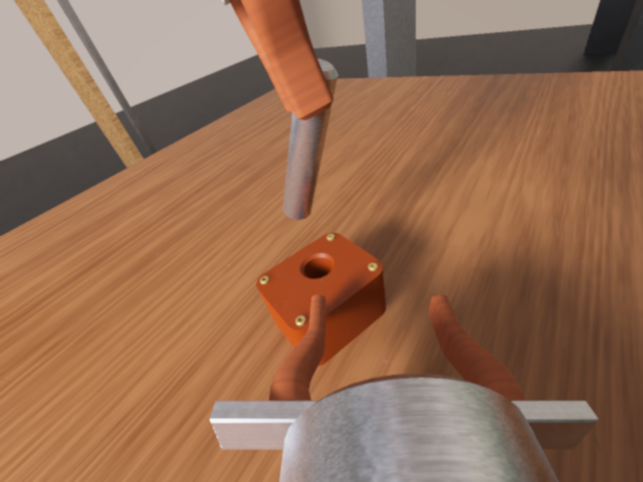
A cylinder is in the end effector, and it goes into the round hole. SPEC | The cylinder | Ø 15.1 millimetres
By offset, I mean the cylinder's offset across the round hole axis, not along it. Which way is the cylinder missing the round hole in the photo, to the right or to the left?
It's missing it to the left.
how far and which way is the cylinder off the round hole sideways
2.0 mm left
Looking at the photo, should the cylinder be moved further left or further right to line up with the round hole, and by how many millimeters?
Further right, 2.0 mm
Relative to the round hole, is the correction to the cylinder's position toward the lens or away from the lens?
Toward the lens
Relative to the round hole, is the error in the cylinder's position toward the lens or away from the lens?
Away from the lens
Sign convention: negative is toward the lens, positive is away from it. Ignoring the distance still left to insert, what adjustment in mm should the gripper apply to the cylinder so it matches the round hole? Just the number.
-22.9
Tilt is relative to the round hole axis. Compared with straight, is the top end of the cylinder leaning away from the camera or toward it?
Toward
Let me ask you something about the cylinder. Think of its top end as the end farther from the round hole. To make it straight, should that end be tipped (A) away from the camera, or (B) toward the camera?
A
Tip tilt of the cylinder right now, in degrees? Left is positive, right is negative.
+18°
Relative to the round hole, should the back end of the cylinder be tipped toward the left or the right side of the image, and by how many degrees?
Toward the left side, 18 degrees
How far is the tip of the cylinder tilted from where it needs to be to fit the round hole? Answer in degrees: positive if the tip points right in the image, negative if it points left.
-18°
